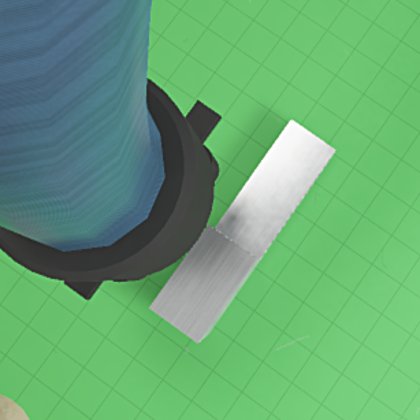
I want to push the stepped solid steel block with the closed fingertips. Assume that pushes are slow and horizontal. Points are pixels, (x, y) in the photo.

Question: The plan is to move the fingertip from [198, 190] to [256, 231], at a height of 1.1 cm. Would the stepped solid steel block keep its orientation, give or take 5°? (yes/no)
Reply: no
